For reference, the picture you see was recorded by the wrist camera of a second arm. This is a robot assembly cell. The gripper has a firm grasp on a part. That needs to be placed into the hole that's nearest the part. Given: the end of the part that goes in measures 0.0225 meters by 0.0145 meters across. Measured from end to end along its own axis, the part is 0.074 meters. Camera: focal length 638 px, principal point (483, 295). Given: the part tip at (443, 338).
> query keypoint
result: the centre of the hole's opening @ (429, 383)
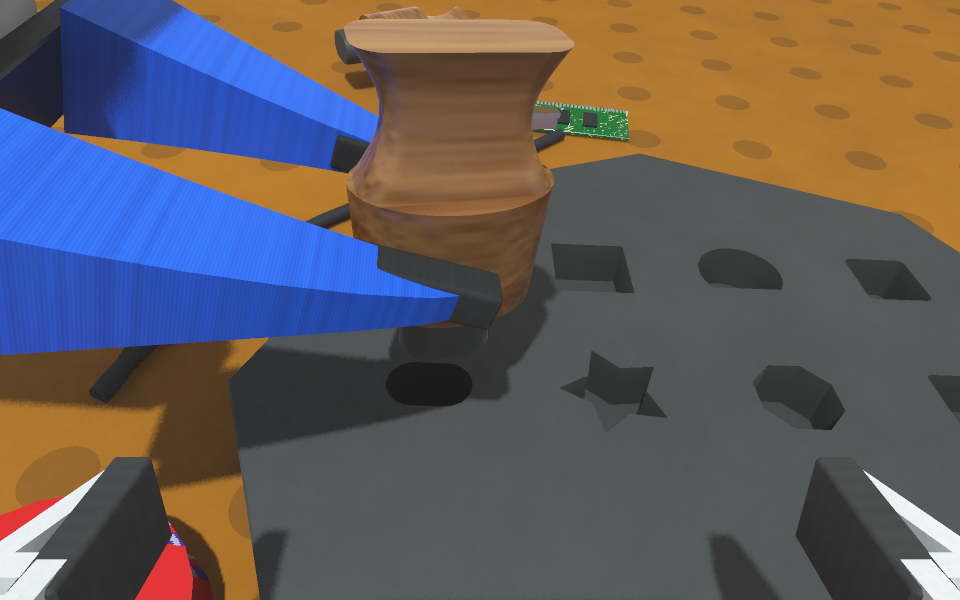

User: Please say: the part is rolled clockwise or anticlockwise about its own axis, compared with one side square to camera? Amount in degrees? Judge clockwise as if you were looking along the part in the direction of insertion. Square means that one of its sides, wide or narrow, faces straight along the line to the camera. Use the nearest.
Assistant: 14 degrees anticlockwise

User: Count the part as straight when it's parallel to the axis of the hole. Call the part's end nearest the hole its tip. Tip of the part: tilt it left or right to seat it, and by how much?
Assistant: Right by 2°

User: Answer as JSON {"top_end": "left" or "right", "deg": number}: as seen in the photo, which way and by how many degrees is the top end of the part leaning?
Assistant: {"top_end": "right", "deg": 2}

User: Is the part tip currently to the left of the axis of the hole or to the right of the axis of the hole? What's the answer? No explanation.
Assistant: right

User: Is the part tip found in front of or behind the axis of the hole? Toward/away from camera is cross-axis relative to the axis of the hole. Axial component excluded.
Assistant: behind

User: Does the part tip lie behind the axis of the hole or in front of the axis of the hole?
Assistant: behind

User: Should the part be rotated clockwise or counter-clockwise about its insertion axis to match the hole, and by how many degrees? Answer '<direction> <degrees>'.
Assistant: clockwise 15

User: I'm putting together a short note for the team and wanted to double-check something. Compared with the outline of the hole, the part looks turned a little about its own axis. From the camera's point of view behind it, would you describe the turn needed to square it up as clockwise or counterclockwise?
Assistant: Clockwise

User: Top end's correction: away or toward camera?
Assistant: toward

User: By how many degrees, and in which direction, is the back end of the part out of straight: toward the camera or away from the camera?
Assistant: 2°, away from the camera

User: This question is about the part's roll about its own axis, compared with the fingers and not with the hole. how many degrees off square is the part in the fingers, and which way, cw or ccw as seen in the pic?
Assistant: 10° ccw
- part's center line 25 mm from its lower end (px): (448, 257)
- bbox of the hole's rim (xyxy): [386, 362, 472, 406]
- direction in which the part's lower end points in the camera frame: [-0.08, 0.78, 0.62]
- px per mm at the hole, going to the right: 3.8
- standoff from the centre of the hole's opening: 15.3 mm
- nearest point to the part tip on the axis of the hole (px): (429, 343)
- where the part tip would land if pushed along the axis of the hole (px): (443, 379)
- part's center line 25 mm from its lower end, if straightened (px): (444, 260)
